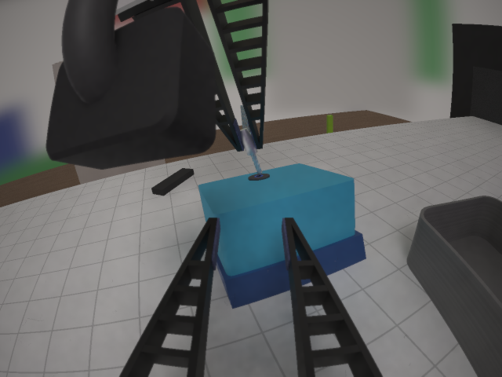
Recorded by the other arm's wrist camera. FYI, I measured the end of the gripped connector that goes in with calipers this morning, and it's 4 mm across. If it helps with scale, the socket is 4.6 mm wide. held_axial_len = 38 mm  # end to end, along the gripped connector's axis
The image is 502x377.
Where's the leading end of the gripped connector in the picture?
(260, 173)

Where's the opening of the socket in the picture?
(258, 176)

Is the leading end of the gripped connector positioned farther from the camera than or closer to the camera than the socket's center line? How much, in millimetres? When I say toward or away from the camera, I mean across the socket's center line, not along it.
Hard to tell from this view: probably between 10.0 mm closer and 6.0 mm farther. I'd look again from closer, or from another side.

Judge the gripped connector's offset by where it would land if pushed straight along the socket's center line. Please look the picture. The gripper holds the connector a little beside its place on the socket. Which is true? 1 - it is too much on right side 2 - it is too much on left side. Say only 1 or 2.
1

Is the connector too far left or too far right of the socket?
right

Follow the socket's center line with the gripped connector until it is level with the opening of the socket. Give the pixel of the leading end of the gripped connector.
(260, 175)

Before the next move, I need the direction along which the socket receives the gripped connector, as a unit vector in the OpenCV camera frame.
[0.15, 0.95, 0.26]

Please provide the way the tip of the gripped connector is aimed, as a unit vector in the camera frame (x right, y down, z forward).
[0.34, 0.85, 0.39]

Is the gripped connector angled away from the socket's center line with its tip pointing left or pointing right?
right

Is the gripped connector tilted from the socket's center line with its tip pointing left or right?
right

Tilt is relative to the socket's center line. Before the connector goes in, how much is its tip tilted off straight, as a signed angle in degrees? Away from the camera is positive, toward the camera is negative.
+9°

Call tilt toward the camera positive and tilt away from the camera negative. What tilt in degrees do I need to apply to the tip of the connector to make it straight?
+9°
